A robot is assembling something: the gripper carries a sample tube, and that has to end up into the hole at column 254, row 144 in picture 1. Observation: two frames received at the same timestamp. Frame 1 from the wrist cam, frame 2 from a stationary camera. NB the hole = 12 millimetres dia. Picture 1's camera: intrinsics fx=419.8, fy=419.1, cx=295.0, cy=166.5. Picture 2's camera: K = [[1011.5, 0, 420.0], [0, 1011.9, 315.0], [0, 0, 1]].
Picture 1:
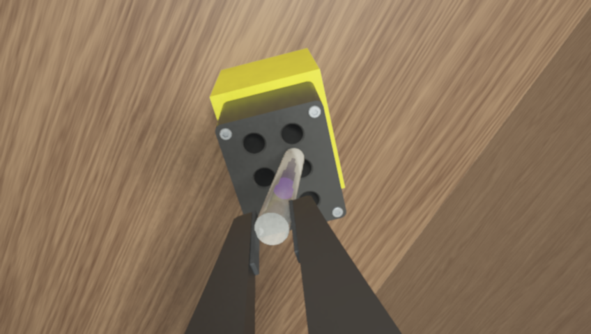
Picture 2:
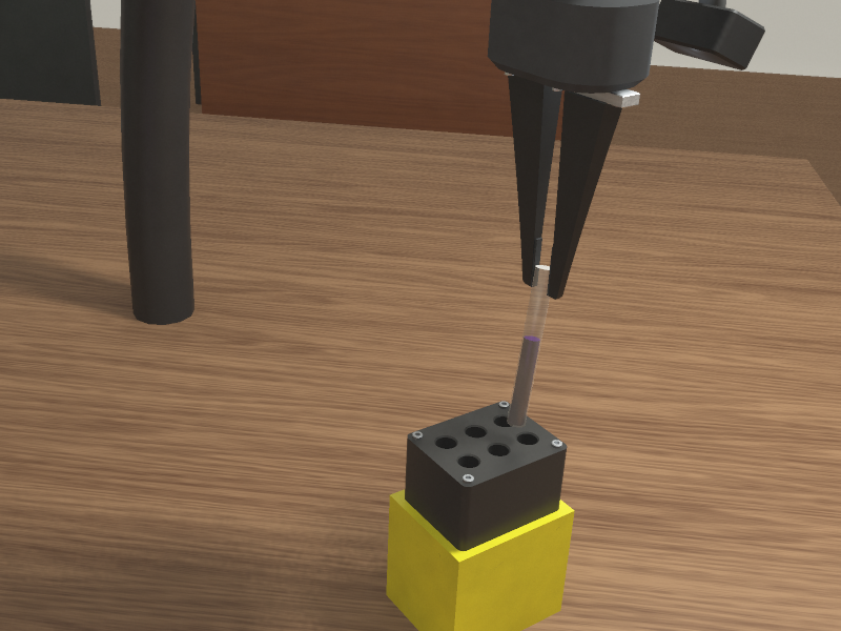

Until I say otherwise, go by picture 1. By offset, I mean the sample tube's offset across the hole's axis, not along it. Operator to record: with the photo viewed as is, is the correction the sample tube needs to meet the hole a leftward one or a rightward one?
Leftward

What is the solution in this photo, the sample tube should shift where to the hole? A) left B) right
A

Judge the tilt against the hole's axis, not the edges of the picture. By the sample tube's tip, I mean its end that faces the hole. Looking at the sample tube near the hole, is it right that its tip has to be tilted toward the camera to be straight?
Yes

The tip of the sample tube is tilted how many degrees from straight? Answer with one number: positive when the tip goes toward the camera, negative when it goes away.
-10°

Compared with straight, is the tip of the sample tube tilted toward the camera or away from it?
The tip is tilted 10° away from the camera.

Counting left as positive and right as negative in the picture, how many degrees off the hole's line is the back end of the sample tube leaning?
8°

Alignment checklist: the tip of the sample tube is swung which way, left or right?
right

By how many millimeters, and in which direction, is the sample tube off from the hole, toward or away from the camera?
4 mm away from the camera

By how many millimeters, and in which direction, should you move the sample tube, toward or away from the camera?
4 mm toward the camera

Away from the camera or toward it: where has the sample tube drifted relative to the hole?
Away from it
